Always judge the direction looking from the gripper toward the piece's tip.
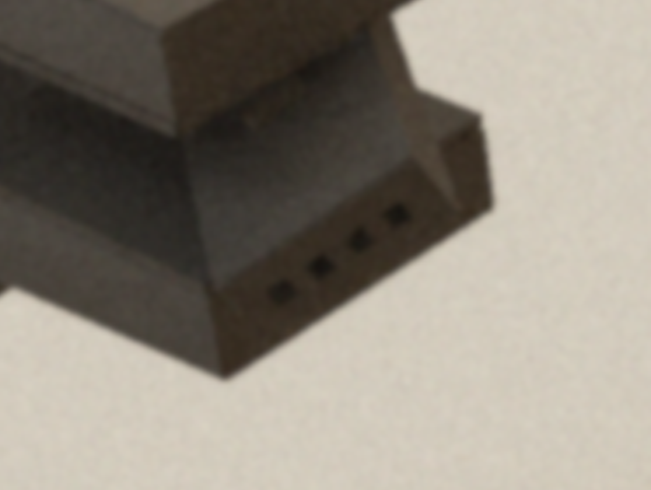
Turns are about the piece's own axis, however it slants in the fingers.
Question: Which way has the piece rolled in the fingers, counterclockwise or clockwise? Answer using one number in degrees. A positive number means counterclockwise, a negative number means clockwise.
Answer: -27

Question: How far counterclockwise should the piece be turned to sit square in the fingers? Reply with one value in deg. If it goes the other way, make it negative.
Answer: 27
